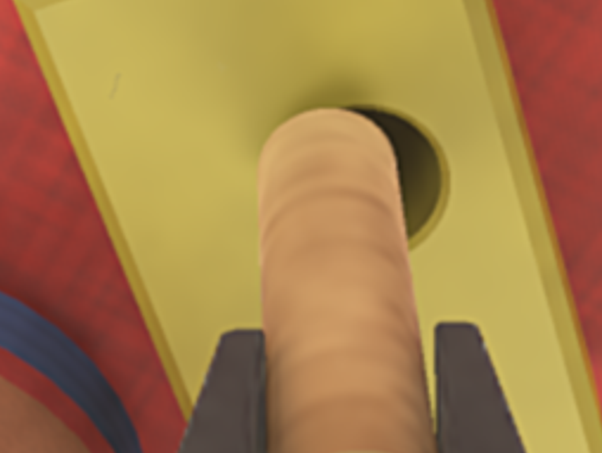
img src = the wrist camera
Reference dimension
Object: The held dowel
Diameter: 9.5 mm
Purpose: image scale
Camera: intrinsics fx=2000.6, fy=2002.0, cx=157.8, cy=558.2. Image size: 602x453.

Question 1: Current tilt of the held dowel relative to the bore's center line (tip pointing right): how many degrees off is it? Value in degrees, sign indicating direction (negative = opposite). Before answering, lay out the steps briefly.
Tip at (326, 172)
30 mm back along its center line: (348, 418)
If it were straight, that would be at (329, 400)
The difference has a component of 18.1 px right
At about 17.71 px/mm, that's 18.1 / 17.71 = 1.0 mm
Its back end leans asin(1.0 / 30) = 2° that way, so its tip points left
Final answer: -2
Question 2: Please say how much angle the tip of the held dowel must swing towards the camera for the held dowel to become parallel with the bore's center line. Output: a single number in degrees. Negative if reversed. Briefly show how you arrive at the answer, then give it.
Tip at (326, 172)
30 mm back along its center line: (348, 418)
If it were straight, that would be at (329, 400)
The difference has a component of 19.4 px farther from the camera
At about 15.06 px/mm, that's 19.4 / 15.06 = 1.3 mm
Its back end leans asin(1.3 / 30) = 2° that way, so its tip points closer to the camera
Final answer: -2
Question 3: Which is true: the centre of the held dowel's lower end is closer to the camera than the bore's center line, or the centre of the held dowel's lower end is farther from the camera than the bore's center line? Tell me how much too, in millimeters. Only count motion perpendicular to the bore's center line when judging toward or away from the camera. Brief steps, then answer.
Tip at (326, 172), bore at (362, 187)
Gap along the axis ≈ 2.6 mm
Pushed straight in, it lands at (325, 156)
Its miss has a component of 32.4 px closer to the camera
Scale that way ≈ 13.19 px/mm
Offset = 32.4 / 13.19 = 2.5 mm
Final answer: closer, 2.5 mm
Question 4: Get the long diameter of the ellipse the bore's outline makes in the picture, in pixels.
160 px
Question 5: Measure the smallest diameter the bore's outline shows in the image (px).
145 px
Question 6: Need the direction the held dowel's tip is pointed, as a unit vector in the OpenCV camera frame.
[0.02, -0.62, 0.79]
